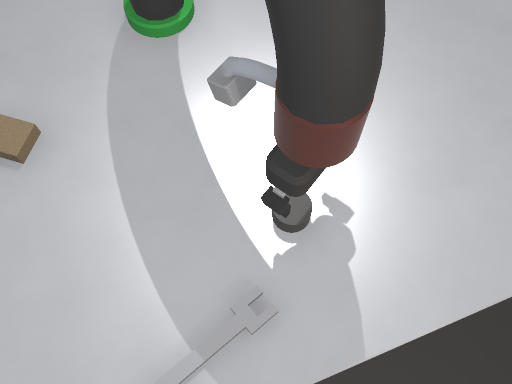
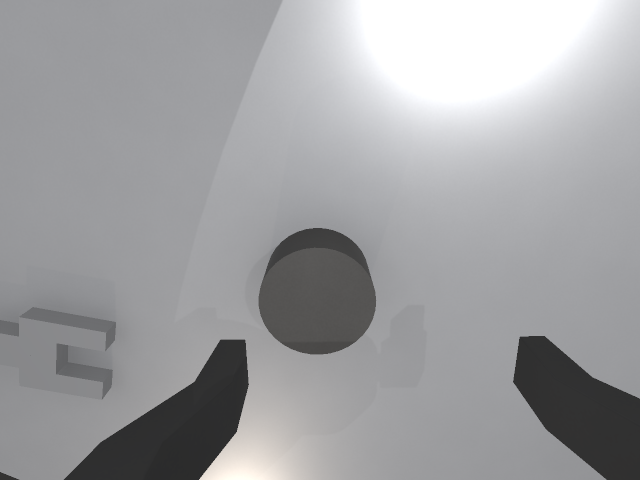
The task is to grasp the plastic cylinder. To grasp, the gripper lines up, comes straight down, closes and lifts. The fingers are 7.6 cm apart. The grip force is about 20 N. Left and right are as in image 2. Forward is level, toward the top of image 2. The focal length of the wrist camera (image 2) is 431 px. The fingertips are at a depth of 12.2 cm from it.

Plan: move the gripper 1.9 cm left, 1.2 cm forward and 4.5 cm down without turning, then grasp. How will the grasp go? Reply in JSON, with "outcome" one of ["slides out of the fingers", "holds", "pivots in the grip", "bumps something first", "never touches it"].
{"outcome": "holds"}

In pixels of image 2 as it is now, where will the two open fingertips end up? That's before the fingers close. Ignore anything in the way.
[214, 266] and [418, 264]

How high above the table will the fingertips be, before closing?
1.3 cm

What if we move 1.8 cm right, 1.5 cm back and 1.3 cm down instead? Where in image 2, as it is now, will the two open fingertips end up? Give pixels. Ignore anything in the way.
[313, 378] and [549, 376]
